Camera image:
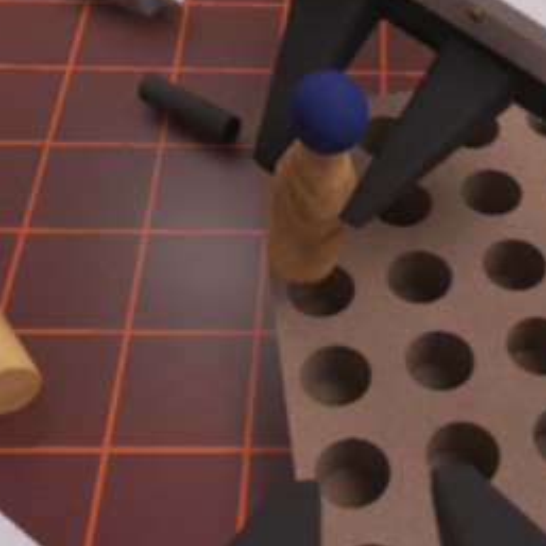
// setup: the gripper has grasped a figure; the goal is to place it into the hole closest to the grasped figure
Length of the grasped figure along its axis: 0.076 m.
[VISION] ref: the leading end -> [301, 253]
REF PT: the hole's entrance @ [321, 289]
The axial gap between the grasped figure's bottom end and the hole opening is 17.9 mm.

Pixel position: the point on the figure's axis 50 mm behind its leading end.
[320, 153]
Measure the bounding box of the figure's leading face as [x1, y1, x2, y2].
[267, 225, 334, 282]
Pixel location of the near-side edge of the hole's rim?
[324, 317]
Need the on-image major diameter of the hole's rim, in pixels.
68 px
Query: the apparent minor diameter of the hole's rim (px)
54 px
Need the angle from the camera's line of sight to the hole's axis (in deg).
36.2 degrees
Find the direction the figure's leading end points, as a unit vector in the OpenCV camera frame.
[-0.22, 0.41, 0.88]
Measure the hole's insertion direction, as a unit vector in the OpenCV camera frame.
[-0.04, 0.49, 0.87]
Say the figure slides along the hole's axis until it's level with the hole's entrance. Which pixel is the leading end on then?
[305, 285]
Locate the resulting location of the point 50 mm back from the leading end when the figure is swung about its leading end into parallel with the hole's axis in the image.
[287, 140]
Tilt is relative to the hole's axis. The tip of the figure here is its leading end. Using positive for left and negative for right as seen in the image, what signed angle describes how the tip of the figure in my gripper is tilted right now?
10.1°
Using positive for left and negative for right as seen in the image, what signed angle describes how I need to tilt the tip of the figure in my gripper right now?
-10.1°
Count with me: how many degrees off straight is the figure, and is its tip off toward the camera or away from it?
5.9 degrees, away from the camera.
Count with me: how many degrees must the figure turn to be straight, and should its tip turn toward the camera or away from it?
5.9 degrees, toward the camera.
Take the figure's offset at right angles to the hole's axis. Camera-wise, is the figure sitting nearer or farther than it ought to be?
farther
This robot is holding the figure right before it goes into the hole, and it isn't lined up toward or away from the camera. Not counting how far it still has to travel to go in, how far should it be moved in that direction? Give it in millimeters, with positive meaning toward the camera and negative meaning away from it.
+3 mm
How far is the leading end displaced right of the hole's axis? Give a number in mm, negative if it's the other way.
-5
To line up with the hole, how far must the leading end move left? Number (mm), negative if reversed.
-5
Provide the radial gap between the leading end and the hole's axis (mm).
6 mm
